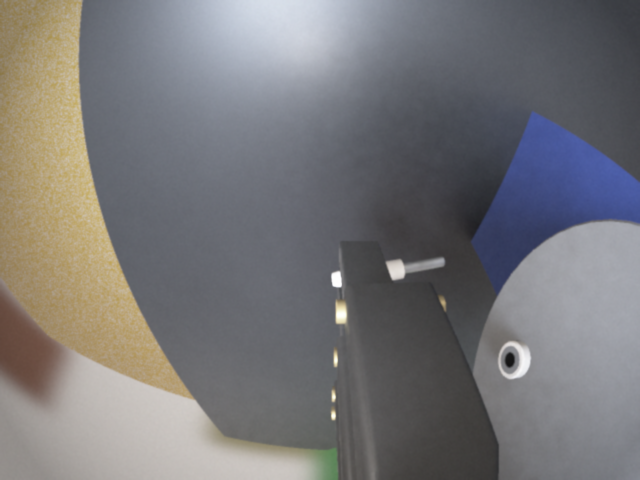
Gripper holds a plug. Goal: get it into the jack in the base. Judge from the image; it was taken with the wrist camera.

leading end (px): (443, 261)
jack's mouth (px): (509, 360)
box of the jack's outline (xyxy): [504, 352, 515, 367]
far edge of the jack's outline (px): (504, 358)
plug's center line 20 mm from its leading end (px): (396, 269)
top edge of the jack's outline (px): (511, 352)
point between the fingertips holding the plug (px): (356, 269)
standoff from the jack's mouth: 7.3 mm
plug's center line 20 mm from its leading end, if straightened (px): (396, 255)
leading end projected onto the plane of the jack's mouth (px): (458, 262)
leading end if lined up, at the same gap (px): (491, 362)

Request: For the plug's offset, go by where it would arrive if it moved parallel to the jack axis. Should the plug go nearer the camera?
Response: Yes

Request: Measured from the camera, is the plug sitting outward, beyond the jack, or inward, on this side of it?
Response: Outward

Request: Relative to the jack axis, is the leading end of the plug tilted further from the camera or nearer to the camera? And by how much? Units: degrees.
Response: 4° nearer

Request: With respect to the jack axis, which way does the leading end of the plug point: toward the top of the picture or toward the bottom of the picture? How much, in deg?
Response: 15° up

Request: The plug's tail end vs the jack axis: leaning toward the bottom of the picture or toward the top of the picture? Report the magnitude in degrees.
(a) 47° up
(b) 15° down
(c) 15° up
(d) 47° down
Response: b

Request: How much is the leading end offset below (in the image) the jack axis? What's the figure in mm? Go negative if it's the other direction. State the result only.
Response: -32.2
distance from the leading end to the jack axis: 46.6 mm
